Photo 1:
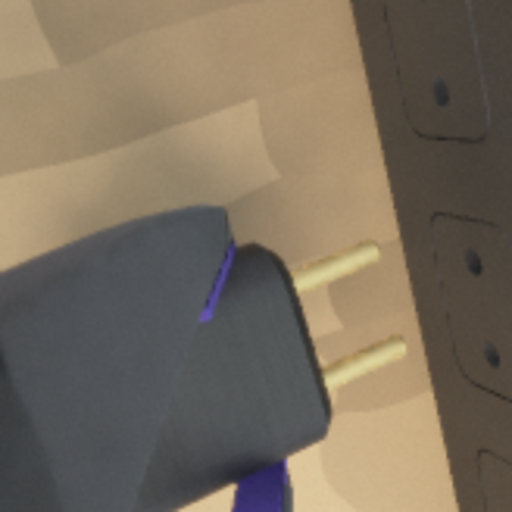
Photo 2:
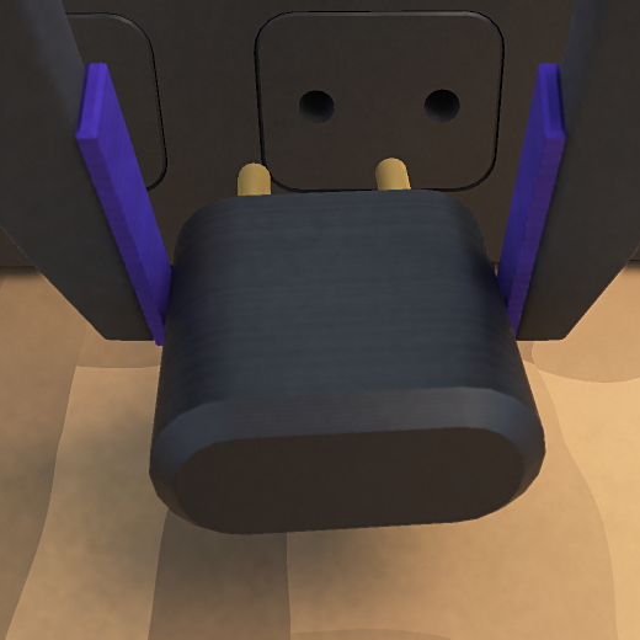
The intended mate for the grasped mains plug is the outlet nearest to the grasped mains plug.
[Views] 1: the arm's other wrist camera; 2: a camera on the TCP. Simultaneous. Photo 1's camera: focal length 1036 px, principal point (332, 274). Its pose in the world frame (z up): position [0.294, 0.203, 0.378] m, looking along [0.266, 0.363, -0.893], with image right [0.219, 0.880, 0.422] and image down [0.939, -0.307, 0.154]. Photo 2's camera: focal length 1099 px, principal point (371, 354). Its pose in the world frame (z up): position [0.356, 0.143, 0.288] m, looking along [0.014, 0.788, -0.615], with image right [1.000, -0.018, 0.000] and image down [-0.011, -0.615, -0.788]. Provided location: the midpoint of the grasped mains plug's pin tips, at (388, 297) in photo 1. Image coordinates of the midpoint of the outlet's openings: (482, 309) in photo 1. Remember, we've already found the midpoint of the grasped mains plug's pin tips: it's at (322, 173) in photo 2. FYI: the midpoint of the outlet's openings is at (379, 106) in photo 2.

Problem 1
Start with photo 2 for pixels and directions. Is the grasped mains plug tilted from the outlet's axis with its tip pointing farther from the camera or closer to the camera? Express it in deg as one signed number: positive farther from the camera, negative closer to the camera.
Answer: 1
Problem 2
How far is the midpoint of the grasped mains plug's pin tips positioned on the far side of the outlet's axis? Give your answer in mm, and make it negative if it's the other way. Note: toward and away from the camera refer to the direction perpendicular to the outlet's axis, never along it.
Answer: 1.5
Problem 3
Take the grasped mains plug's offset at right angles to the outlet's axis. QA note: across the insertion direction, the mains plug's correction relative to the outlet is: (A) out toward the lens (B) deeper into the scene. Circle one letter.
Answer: A
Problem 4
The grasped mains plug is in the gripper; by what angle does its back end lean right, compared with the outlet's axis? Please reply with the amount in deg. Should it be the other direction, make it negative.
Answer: 4
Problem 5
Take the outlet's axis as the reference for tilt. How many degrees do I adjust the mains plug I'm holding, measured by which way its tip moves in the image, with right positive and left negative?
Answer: 4°
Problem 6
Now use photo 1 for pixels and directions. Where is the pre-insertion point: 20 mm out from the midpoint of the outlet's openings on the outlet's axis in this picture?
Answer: (392, 344)
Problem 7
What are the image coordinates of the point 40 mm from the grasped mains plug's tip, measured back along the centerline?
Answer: (190, 385)
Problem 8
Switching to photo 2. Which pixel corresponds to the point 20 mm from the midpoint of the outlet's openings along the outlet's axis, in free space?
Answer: (382, 170)
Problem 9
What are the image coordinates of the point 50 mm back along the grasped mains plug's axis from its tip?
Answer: (343, 402)
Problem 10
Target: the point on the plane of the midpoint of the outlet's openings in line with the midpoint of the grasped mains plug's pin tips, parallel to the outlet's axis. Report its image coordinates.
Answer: (324, 115)
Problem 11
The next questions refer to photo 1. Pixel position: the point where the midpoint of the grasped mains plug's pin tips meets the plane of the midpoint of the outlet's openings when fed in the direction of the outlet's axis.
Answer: (470, 267)
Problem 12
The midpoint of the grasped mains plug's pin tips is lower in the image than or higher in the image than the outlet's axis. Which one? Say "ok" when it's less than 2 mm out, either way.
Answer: higher
